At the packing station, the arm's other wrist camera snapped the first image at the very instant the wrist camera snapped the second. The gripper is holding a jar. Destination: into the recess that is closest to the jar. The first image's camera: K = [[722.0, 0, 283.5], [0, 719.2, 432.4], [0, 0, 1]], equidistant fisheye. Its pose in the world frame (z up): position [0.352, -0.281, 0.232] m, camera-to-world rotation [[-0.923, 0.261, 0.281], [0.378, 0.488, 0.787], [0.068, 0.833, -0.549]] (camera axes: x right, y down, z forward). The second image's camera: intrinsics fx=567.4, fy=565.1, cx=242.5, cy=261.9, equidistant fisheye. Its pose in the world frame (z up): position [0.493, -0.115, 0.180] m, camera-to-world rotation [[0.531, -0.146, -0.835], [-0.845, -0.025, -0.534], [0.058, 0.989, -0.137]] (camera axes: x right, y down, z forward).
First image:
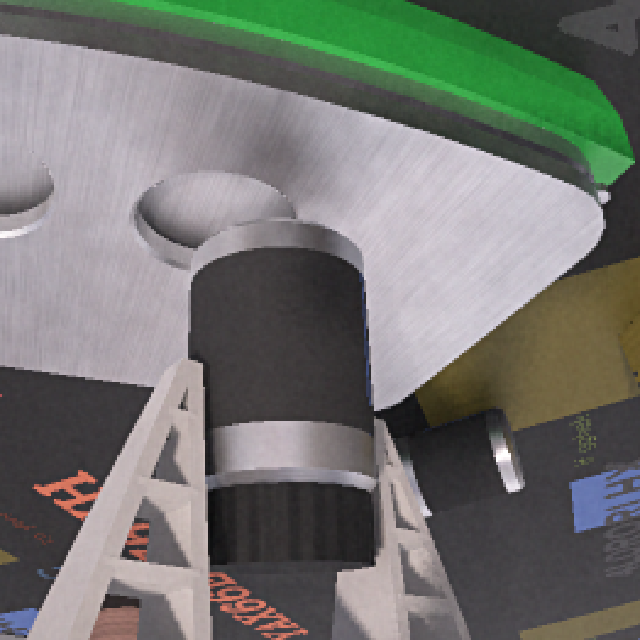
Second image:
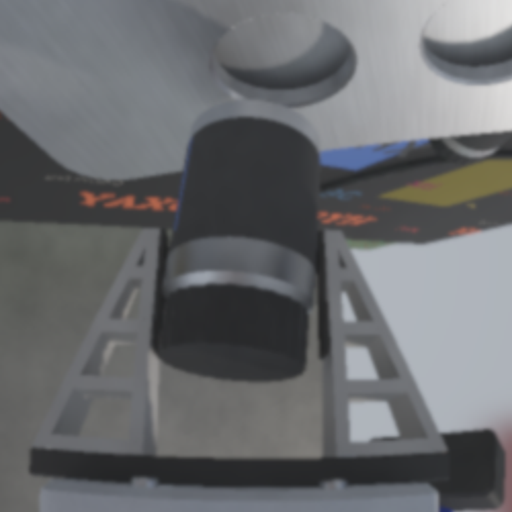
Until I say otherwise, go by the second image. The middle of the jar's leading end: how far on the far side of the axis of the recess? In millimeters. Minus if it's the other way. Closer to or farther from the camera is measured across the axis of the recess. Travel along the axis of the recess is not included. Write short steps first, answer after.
The second image: leading end at (255, 136), recess at (283, 65)
The first image: leading end at (277, 257), recess at (215, 228)
Let g be the gap along the axis, d the offset away from the second image's camera, and s the offset to the right in the second image
s ≈ -7.1 mm
In the second image it looks 17.6 mm out along the axis: 0.76 g + 0.65 d + 0.02 s = 17.6
In the first image it looks 4.7 mm out along the axis: 0.8 g - 0.54 d - 0.27 s = 4.7
Solving: g = 12.2 mm, d = 13.0 mm
Final answer: 13.0
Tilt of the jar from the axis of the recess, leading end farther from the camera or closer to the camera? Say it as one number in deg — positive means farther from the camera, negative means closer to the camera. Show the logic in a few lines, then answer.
Leading end at (255, 136)
50 mm back along its center line: (235, 326)
If it were straight, that would be at (255, 331)
The difference has a component of 4.0 px closer to the camera
At about 1.15 px/mm, that's 4.0 / 1.15 = 3.5 mm
Its back end leans asin(3.5 / 50) = 4° that way, so its leading end points farther from the camera
Final answer: 4
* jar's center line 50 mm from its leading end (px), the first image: (282, 518)
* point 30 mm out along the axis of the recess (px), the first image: (206, 355)
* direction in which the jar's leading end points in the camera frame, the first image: [-0.02, -0.97, 0.25]
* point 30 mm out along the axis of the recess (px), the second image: (286, 170)
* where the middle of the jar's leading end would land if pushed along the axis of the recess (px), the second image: (255, 97)
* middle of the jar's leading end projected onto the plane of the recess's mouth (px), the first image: (277, 207)
